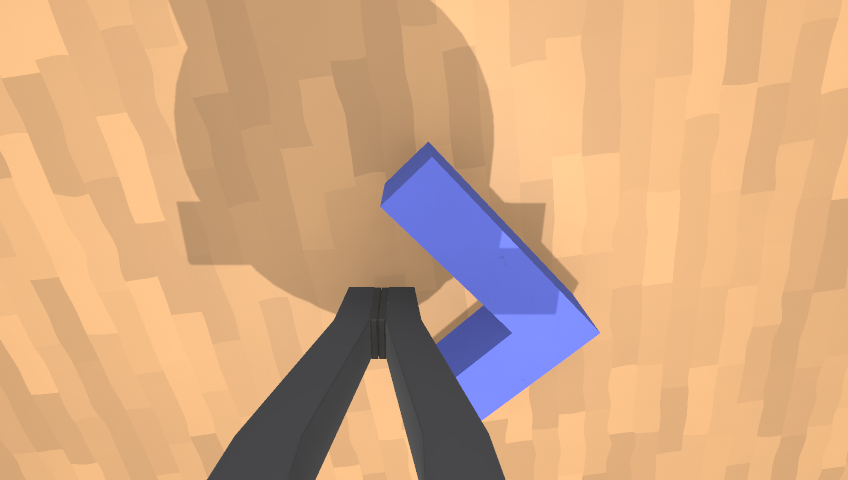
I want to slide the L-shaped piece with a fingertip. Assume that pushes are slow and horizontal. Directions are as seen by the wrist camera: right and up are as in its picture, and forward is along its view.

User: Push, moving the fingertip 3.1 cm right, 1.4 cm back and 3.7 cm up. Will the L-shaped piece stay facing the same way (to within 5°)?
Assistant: No

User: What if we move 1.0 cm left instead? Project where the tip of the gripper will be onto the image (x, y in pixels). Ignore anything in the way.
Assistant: (354, 305)

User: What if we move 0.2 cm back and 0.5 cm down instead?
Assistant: (381, 318)

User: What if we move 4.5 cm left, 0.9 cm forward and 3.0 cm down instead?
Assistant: (270, 377)

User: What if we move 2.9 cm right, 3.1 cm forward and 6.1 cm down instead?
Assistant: (455, 433)
